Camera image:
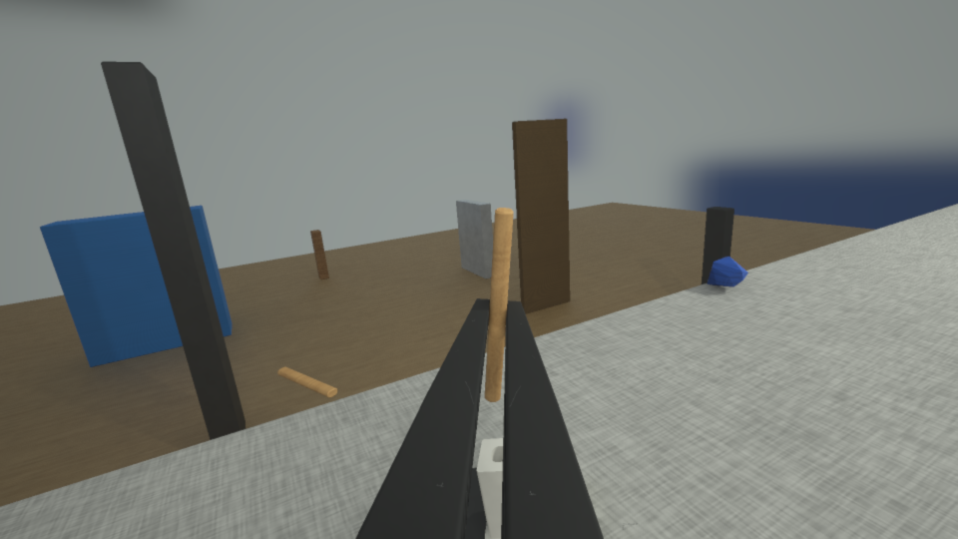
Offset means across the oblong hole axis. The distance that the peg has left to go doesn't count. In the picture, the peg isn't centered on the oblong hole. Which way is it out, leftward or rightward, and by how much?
Rightward, 1.3 mm
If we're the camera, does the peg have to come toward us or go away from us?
away from us
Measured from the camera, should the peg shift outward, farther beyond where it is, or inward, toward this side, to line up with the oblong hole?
Outward
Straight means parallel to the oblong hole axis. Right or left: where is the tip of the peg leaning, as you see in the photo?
left
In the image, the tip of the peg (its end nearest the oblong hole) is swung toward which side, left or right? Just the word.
left
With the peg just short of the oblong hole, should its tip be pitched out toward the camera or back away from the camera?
Out toward the camera
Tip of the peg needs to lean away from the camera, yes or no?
No
